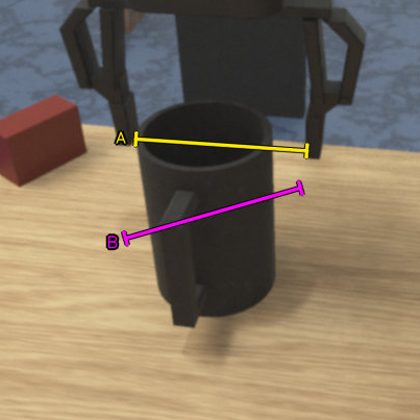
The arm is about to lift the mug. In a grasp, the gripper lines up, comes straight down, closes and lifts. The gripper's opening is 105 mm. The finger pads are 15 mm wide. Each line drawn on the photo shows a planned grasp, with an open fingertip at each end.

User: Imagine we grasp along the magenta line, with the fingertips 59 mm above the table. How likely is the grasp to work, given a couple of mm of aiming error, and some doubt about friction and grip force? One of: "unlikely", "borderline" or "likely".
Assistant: likely
